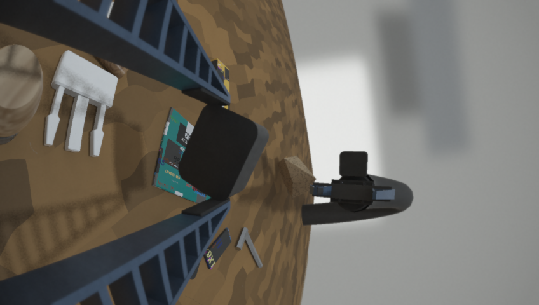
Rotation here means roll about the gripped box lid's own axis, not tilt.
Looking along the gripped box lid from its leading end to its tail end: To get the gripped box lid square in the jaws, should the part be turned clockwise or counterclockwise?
Clockwise
